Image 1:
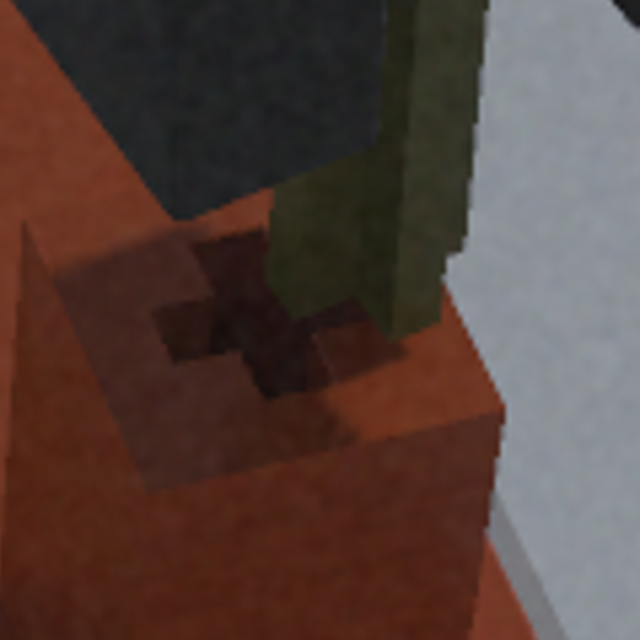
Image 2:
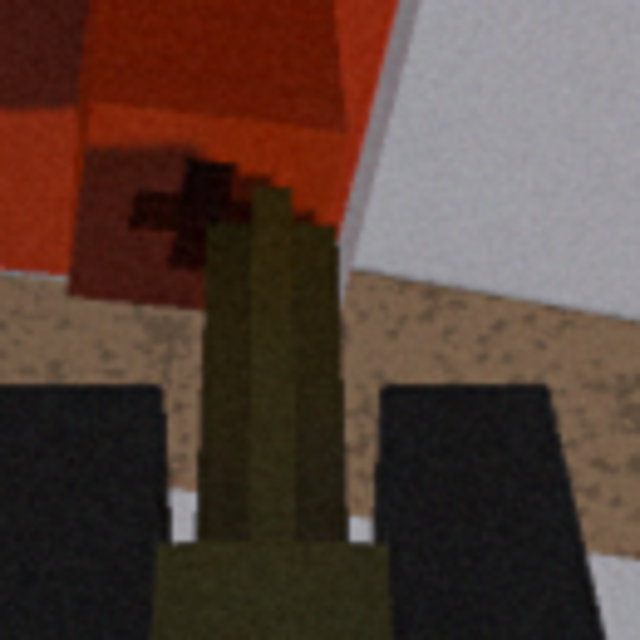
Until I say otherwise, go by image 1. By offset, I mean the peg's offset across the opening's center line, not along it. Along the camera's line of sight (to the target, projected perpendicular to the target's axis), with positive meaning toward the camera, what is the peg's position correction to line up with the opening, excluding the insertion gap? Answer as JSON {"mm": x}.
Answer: {"mm": 2.0}
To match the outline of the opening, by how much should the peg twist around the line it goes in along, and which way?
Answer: Clockwise, 10°.
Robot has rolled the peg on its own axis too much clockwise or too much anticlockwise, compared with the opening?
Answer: anticlockwise
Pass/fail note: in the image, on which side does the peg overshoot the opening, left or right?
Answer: Right
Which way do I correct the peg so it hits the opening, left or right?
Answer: left
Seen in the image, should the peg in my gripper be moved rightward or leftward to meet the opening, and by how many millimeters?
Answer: Leftward, 4.2 mm
